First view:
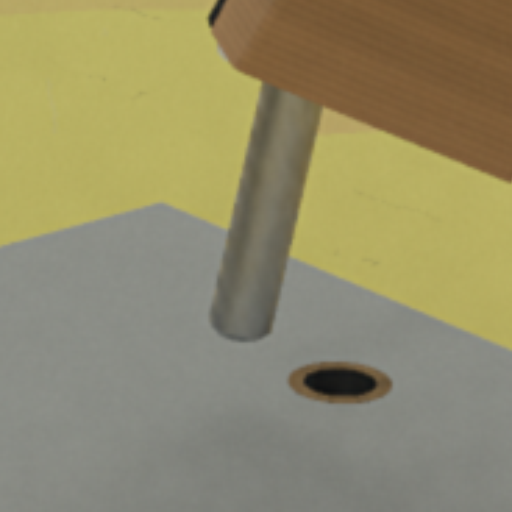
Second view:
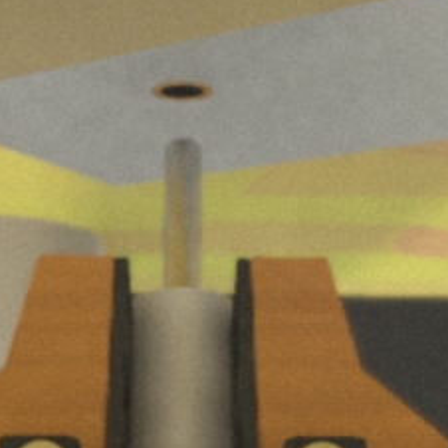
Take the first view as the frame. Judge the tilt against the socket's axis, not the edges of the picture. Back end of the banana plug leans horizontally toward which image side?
Right
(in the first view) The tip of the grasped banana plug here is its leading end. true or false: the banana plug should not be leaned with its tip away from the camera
false
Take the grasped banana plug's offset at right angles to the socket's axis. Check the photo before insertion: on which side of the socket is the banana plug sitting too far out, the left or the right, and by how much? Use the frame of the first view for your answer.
The left, 6.6 mm
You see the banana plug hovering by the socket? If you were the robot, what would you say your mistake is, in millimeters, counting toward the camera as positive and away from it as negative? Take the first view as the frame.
+1.7 mm
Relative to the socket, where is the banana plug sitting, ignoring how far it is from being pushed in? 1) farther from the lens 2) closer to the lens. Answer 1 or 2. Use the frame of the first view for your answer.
2
